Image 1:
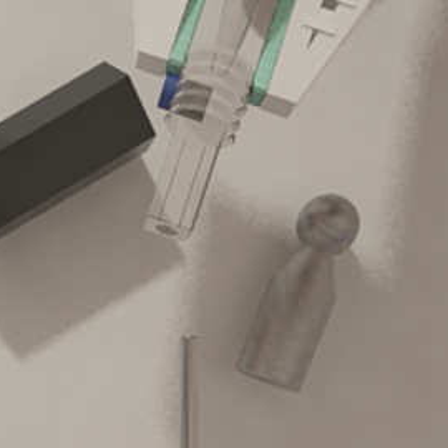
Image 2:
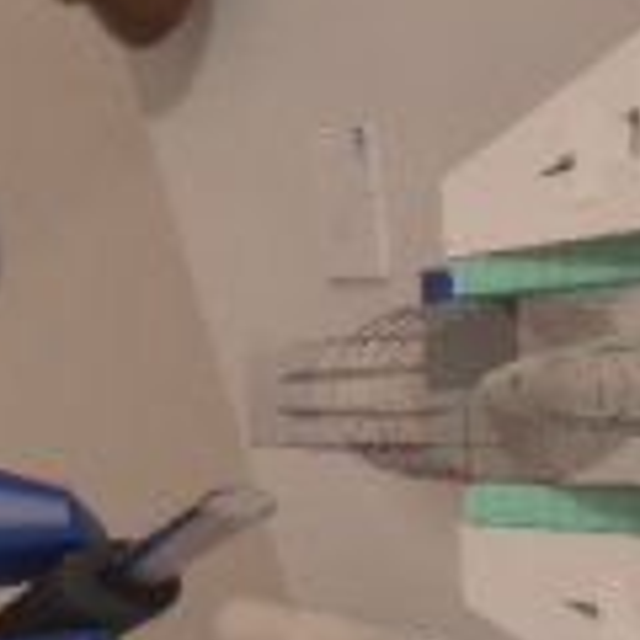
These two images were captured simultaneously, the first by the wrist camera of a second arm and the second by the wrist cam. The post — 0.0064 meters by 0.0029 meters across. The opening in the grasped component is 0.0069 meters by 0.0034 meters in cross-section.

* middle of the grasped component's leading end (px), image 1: (166, 230)
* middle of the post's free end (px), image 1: (189, 335)
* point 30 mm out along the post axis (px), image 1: (189, 133)
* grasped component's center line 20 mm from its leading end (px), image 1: (209, 100)
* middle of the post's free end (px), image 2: (241, 503)
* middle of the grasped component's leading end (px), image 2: (315, 394)
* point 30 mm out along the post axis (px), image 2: (442, 371)
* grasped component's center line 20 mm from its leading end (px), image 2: (480, 389)
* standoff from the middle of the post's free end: 1.6 cm
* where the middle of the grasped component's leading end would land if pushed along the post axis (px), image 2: (225, 460)
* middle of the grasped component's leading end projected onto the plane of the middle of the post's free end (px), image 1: (166, 335)

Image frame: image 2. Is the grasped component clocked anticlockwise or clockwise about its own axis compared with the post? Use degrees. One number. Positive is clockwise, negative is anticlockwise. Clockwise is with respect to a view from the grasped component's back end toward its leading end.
0

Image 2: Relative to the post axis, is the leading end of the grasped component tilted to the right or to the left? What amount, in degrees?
0°

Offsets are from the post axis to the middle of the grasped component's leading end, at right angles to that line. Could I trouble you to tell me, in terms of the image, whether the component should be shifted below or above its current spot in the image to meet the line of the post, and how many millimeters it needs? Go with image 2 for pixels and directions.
Below, 3 mm

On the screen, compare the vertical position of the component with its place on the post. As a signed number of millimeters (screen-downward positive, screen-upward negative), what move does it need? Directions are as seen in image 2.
+3 mm

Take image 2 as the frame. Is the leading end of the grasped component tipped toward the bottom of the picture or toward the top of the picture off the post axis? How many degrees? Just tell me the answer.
18° up

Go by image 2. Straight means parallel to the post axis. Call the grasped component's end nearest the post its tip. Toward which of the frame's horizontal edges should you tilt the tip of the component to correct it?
Toward the bottom edge
